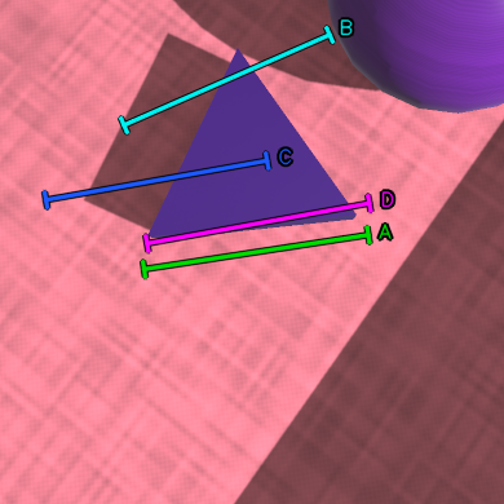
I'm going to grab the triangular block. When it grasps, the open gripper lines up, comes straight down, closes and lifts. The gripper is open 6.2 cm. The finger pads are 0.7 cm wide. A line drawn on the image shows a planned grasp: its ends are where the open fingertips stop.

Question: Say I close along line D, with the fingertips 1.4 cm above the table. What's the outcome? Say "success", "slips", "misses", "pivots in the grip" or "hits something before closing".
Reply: success
